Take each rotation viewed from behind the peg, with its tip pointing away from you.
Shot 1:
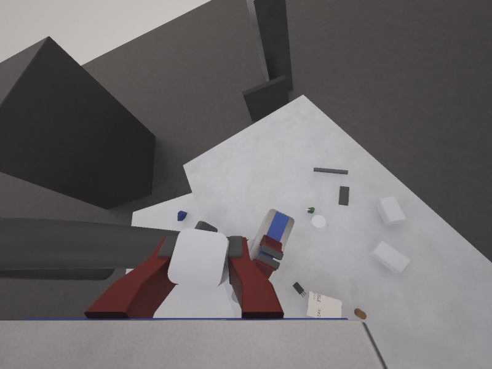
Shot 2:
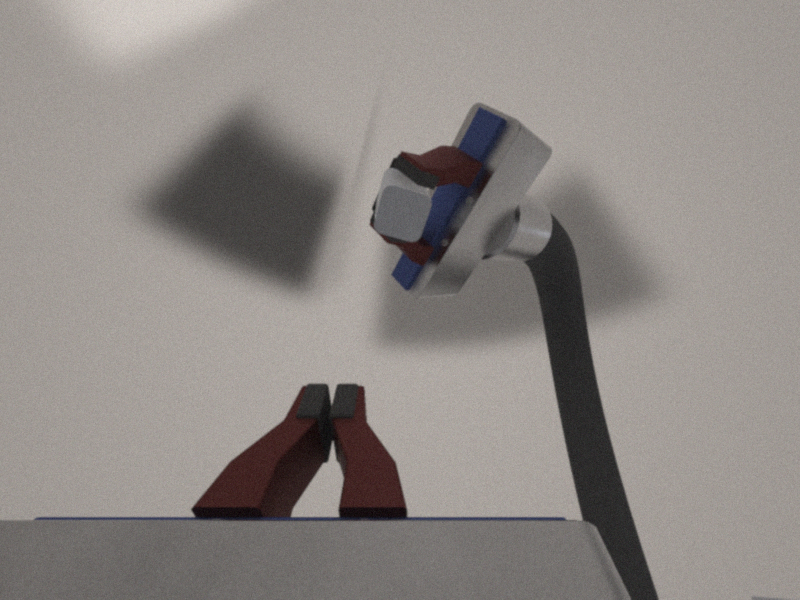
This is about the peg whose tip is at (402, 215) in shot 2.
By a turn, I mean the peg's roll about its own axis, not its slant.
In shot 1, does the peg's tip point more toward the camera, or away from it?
Away
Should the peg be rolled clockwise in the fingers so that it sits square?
No
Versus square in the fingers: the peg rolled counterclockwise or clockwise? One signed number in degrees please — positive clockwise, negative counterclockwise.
8.9
